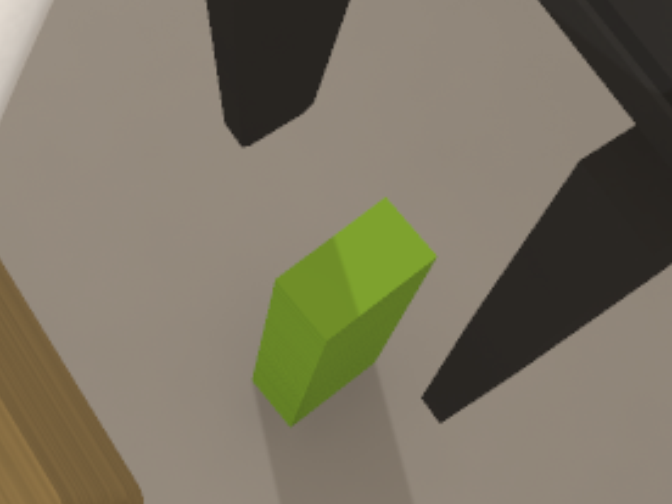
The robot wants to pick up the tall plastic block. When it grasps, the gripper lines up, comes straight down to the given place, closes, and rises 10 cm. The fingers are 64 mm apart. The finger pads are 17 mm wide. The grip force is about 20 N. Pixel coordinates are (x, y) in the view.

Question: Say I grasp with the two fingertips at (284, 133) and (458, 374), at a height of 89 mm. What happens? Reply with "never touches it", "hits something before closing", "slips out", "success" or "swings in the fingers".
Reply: never touches it
